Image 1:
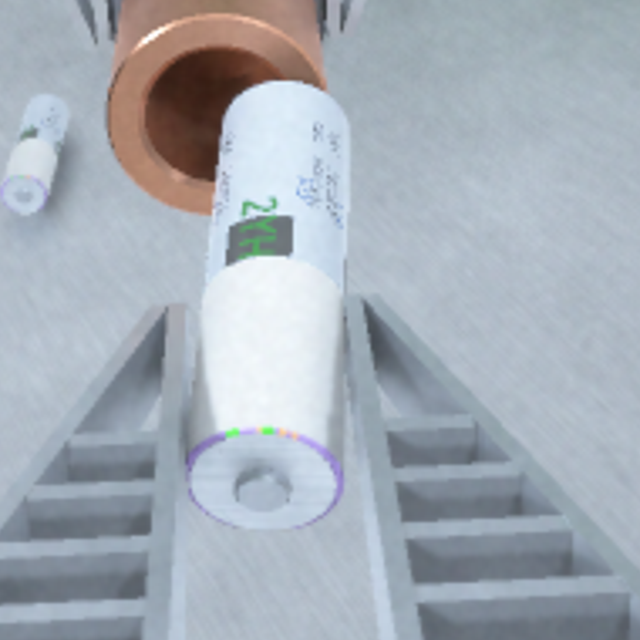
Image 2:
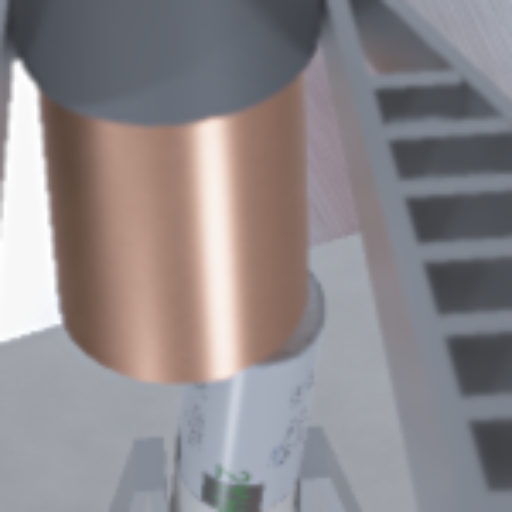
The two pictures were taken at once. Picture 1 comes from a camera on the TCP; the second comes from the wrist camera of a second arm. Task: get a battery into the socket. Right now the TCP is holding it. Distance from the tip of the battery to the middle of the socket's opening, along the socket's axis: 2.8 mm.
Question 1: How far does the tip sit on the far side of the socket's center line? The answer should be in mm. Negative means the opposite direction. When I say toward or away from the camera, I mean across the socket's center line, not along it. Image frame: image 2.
0.5
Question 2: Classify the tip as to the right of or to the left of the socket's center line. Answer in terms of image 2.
right
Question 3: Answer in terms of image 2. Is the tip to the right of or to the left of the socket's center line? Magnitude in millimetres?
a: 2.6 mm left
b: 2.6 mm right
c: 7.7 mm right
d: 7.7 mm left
c
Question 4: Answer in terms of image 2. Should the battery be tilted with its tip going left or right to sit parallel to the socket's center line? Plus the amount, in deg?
5.3° left
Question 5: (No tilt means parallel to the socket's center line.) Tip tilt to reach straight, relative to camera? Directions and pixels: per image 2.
12.0° away from the camera.
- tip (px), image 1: [285, 129]
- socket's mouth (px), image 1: [218, 119]
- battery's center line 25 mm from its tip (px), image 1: [275, 283]
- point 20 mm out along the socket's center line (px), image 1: [218, 203]
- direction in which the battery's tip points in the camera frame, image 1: [0.06, -0.59, 0.80]
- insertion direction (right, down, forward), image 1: [-0.02, -0.41, 0.91]
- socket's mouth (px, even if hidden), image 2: [182, 286]
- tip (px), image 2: [257, 300]
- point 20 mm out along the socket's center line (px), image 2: [191, 430]
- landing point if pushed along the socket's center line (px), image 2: [257, 279]
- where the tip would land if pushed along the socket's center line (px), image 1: [284, 118]
